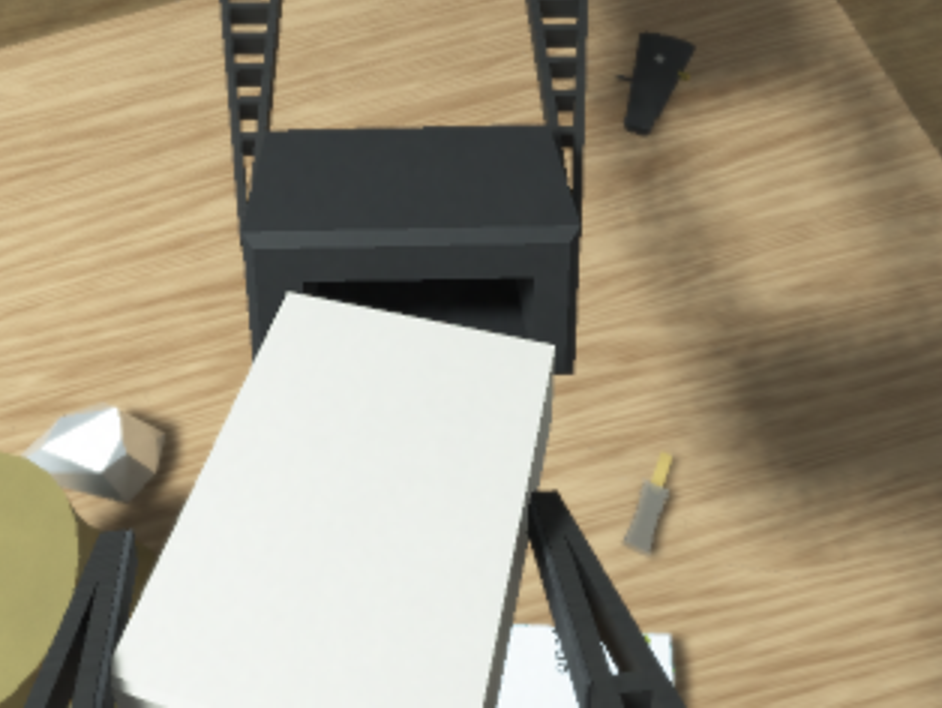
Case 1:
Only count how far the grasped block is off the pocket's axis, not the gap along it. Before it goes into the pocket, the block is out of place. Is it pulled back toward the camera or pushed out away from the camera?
Pulled back
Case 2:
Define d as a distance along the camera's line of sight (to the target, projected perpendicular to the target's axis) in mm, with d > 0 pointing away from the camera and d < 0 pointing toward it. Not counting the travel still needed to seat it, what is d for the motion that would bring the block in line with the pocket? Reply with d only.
22.4
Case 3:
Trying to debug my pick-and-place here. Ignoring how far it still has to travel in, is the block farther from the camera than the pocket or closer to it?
Closer
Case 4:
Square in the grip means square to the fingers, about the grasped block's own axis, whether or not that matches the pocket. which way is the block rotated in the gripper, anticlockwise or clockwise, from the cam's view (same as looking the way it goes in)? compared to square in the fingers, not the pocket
anticlockwise
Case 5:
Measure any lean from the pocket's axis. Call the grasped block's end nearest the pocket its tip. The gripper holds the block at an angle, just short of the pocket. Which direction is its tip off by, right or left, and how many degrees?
Right, 17 degrees
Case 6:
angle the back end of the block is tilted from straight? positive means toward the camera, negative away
-13°
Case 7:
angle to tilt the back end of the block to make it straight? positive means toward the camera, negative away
+13°
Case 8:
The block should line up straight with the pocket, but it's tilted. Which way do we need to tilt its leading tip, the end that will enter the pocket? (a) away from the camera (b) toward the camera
a
